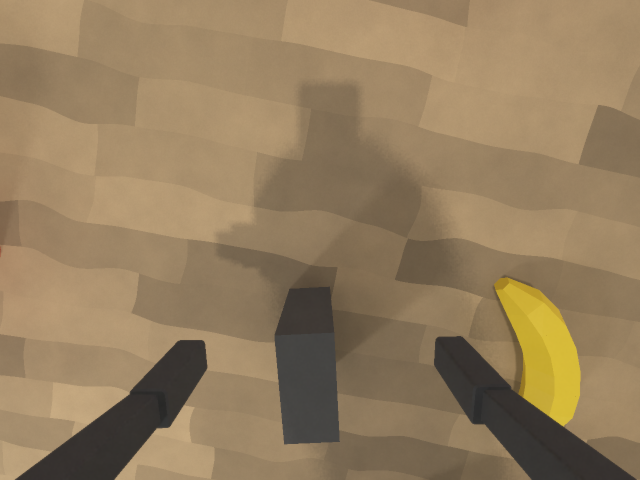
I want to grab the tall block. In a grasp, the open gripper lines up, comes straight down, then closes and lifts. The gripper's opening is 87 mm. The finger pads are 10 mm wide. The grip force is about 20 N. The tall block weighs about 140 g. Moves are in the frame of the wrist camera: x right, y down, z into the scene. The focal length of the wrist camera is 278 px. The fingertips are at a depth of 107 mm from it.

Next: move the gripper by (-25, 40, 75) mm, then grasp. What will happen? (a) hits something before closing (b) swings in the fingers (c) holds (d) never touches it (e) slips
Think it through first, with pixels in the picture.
Open fingertips: (214, 368) and (348, 366)
Their height above the table: 43 mm
Way in: clear.
The fingers overlap it by 29 mm from their tips.
Width at the pads: 31 mm
Once gripped, the pads press on it head-on.
Weight: about 140 g
Center of mass: (310, 353), 6 mm horizontally from the middle of where it's gripped
The pads can hold that.
Answer: c

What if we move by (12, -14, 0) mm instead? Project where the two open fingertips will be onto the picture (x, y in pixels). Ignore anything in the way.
(239, 319) and (466, 316)

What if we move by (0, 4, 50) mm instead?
(242, 325) and (397, 323)

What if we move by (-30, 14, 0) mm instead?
(127, 392) and (354, 389)

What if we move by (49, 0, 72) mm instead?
(329, 308) and (465, 306)
